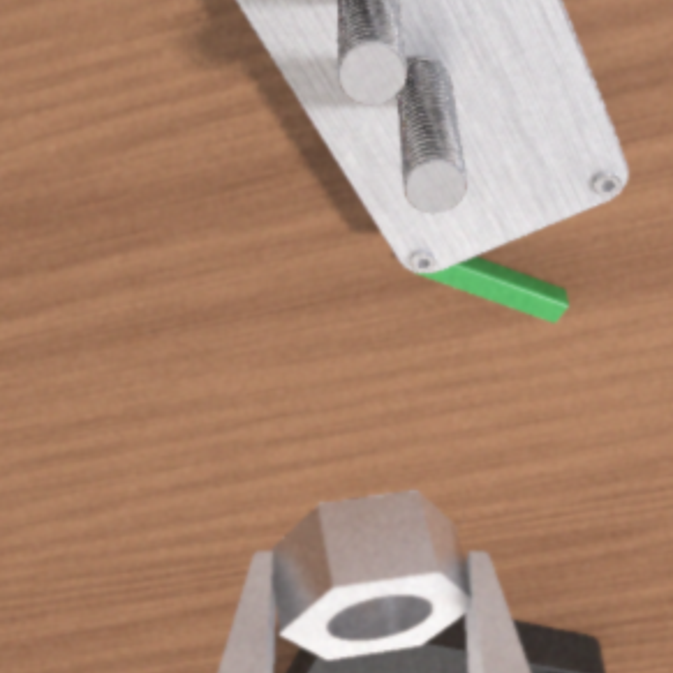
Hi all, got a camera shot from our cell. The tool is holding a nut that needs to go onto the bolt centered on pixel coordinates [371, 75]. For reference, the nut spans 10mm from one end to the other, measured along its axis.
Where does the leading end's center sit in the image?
[362, 536]

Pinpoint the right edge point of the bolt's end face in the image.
[406, 74]

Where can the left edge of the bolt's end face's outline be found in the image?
[337, 76]

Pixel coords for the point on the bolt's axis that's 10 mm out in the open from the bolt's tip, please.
[373, 105]

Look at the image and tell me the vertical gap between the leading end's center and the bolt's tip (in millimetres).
88 mm

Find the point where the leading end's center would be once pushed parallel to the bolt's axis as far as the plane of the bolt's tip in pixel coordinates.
[356, 136]

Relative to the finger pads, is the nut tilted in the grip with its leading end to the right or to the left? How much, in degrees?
Left, 10.3 degrees

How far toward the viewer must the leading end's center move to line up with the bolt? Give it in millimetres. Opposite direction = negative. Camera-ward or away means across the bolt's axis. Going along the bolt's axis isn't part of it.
12

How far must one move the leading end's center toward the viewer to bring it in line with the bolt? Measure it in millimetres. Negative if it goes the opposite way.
12

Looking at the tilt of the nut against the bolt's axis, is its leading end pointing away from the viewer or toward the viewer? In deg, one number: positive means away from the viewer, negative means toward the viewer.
-10.8

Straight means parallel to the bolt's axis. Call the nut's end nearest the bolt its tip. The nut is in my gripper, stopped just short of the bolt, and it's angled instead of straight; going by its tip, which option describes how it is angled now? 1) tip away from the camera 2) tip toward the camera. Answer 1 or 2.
2

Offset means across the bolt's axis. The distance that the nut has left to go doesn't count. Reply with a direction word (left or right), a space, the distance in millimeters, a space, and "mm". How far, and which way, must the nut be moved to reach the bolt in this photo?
right 3 mm

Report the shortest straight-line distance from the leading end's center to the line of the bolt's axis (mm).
12 mm
